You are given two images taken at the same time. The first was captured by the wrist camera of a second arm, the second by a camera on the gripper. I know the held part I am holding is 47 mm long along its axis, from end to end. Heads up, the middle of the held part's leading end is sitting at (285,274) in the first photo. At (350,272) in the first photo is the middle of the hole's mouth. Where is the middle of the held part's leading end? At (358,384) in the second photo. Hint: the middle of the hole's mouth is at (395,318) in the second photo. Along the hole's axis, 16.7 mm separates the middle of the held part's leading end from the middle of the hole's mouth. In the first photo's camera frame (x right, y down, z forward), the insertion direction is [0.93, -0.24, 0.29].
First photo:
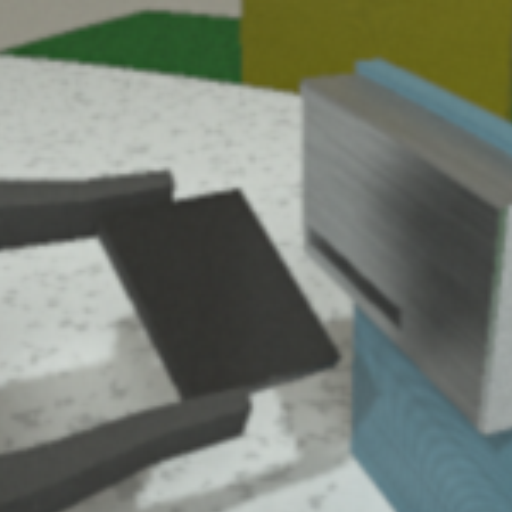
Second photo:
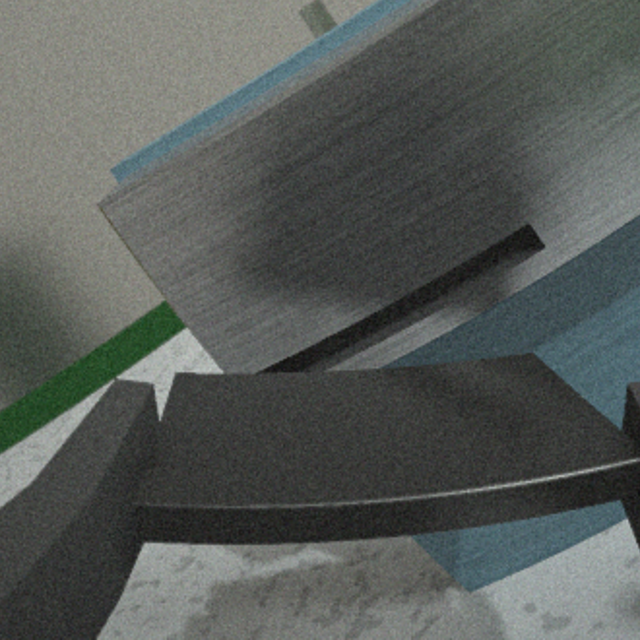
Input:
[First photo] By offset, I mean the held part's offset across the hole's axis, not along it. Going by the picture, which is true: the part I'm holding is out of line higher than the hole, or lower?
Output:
higher
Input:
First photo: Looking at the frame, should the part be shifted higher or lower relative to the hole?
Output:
Lower
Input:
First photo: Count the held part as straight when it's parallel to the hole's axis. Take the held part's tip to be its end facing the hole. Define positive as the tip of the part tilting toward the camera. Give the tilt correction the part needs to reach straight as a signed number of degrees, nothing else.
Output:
15
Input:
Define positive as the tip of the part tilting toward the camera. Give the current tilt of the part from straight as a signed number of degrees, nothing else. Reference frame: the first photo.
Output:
-15
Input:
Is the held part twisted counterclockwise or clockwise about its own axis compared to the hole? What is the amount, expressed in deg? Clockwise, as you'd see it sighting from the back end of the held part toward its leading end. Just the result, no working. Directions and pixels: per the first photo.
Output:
Clockwise, 32°
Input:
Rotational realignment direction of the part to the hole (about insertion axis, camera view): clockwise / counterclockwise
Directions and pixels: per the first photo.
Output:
counterclockwise
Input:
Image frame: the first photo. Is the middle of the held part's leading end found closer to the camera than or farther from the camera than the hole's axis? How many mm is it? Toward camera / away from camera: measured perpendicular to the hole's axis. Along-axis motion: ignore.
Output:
Farther, 6.9 mm
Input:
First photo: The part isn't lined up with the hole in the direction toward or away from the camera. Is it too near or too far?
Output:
Too far
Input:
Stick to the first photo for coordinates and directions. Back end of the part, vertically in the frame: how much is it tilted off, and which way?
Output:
3°, down
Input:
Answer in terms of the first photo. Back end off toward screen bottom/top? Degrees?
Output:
Toward screen bottom, 3°
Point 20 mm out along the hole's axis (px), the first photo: (284,285)
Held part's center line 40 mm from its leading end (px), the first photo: (163,305)
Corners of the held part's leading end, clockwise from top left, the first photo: (240,187), (342,357), (334,368), (234,199)
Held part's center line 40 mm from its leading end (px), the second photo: (396,491)
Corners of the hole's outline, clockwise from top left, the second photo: (252,374), (529,222), (546,247), (271,396)
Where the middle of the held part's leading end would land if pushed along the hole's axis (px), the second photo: (363,337)
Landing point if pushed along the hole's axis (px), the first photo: (339,264)
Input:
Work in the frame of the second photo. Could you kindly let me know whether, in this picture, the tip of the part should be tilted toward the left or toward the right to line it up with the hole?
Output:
The tip should be tilted toward the right.
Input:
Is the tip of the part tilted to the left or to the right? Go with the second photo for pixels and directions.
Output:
The tip is tilted to the left.
